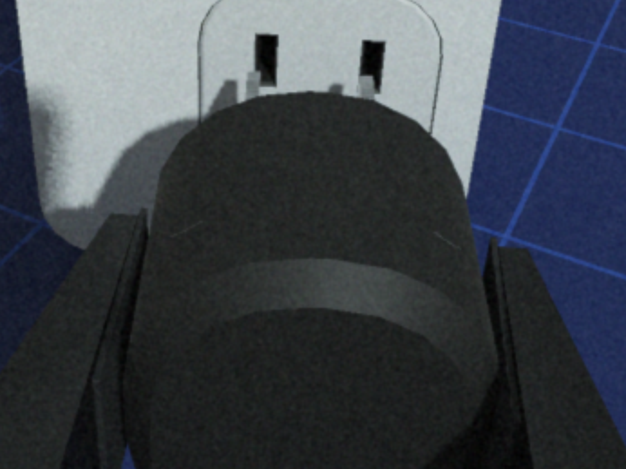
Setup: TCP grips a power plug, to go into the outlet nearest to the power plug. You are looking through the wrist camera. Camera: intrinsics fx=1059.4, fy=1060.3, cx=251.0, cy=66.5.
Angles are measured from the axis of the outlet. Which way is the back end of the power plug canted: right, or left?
It's canted right.

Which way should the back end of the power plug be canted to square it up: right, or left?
It should be canted left.

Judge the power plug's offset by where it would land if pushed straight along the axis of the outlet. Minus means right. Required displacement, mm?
-1 mm
